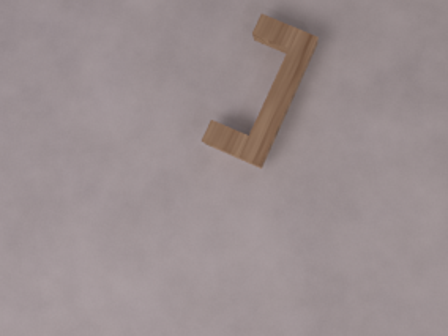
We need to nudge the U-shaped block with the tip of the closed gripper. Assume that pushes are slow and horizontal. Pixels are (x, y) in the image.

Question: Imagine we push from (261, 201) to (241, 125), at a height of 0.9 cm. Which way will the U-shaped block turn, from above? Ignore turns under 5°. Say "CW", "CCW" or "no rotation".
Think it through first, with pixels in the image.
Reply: In the image, it goes mostly up.
The center of mass is at (269, 94).
The push's line passes left of the center of mass.
Pushing up, left of the center of mass, turns it clockwise.
Answer: CW
